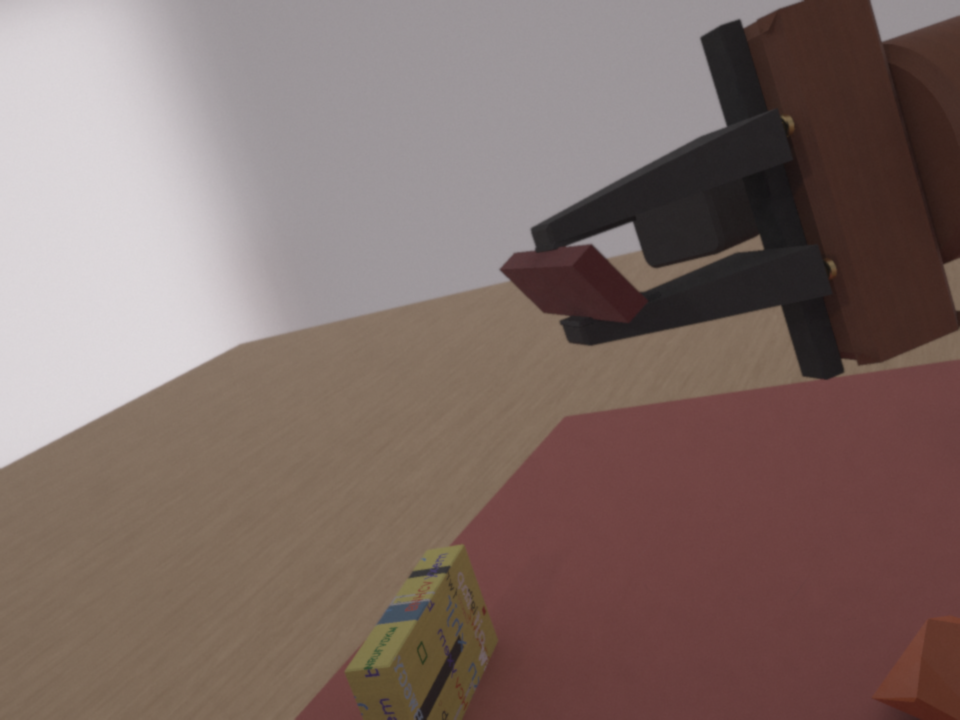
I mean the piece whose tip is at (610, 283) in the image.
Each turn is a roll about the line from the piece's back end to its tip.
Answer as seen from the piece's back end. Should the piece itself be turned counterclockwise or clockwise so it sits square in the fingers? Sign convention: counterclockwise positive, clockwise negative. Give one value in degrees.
27
